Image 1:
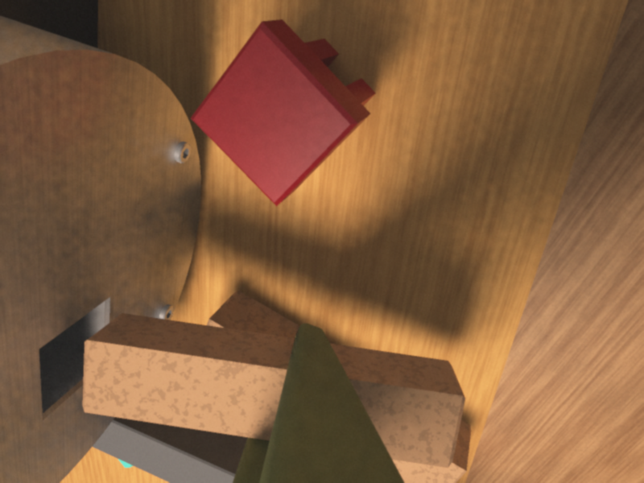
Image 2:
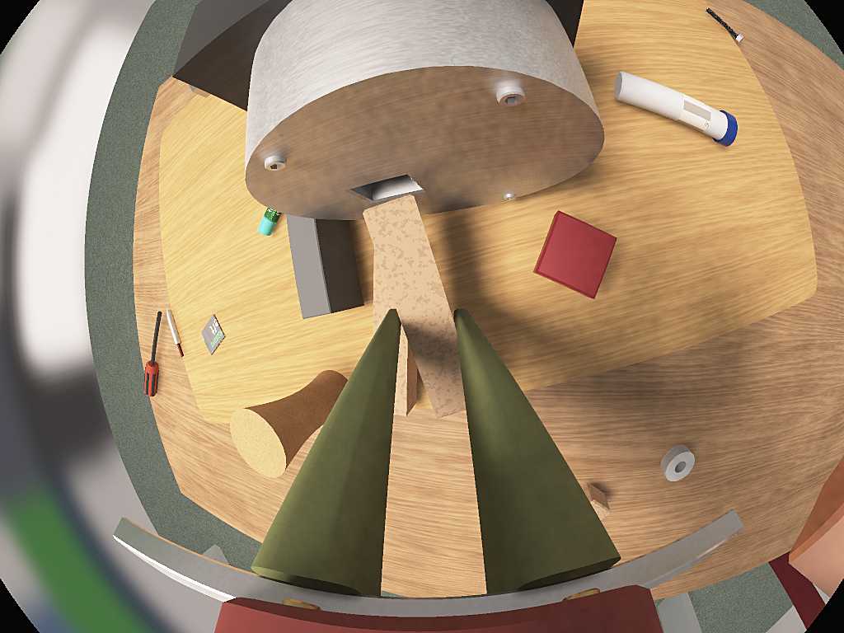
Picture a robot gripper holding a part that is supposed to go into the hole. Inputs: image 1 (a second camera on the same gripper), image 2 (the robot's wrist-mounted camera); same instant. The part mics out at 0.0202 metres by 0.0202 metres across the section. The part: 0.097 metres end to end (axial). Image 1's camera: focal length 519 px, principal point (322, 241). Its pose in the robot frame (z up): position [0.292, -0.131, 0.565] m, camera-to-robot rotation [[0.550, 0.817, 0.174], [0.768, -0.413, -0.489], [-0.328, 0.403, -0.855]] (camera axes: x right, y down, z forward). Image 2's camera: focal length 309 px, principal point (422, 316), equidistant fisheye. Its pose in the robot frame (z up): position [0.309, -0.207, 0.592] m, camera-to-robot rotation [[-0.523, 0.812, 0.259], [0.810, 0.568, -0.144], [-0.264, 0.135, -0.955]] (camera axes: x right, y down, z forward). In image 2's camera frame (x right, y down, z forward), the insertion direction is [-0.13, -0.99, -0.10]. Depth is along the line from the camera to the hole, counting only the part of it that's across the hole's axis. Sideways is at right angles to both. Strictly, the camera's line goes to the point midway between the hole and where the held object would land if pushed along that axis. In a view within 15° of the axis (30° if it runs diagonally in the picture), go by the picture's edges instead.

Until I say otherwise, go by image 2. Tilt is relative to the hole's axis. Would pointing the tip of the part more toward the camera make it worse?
Yes

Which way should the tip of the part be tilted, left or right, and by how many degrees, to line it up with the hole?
Right, 11.3 degrees

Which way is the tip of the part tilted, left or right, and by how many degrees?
Left, 11.3 degrees

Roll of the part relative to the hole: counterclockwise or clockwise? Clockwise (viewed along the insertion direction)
clockwise

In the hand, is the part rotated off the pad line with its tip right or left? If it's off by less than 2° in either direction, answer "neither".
left

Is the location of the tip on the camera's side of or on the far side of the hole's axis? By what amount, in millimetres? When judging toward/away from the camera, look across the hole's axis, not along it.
3.8 mm to the far side

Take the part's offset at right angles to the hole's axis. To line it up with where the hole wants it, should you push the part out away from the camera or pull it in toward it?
Pull in
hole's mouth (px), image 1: (77, 356)
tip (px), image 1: (100, 359)
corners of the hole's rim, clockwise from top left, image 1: (42, 349), (107, 301), (105, 362), (45, 415)
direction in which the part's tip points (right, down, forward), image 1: [-0.99, -0.14, 0.03]
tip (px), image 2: (388, 203)
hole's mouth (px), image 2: (387, 190)
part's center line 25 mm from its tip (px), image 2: (407, 260)
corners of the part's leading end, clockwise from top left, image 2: (365, 209), (410, 194), (409, 198), (370, 211)
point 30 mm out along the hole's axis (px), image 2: (396, 264)
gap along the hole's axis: 4.4 mm
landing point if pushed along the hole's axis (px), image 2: (387, 193)
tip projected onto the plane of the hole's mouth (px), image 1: (86, 353)
